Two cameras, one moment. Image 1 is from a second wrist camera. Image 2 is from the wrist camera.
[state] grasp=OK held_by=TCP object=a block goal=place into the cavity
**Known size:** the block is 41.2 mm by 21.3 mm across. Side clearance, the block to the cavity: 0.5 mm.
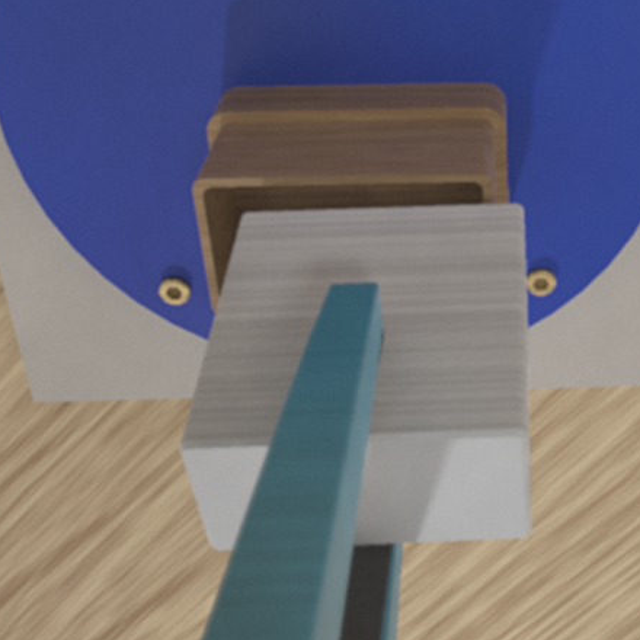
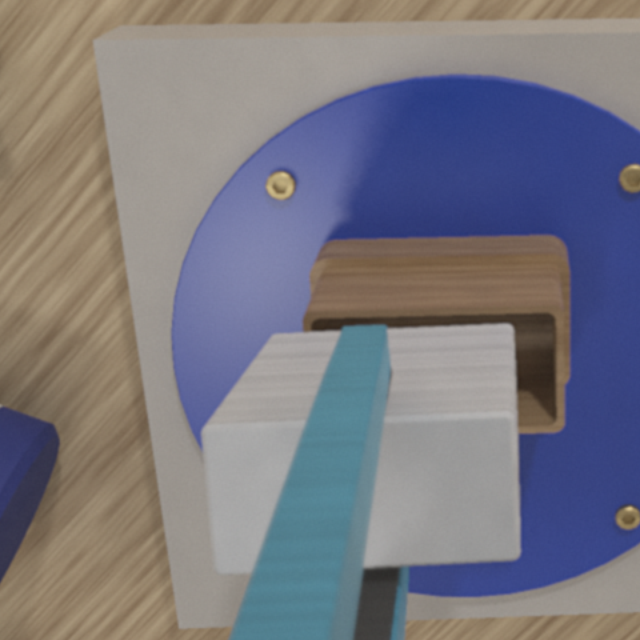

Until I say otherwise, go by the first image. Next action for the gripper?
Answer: Tilt the block's tail end 2° left and 9° closer to the camera, pivoting on its leading end. Move the block 6 mm left and 2 mm farther from the camera. Then slide it straight in.
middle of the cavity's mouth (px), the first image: (348, 247)
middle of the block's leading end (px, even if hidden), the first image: (389, 259)
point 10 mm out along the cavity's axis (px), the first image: (340, 283)
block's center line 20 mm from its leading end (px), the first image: (378, 356)
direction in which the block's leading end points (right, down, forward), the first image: [-0.04, -0.60, 0.80]
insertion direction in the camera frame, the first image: [-0.04, -0.46, 0.89]
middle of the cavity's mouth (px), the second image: (436, 373)
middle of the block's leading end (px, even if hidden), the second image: (395, 387)
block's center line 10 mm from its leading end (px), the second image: (389, 408)
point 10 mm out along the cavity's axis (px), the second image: (432, 401)
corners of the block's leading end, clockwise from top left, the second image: (274, 336), (510, 326), (514, 437), (282, 448)
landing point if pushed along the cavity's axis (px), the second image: (398, 376)
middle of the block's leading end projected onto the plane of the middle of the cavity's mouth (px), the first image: (392, 244)
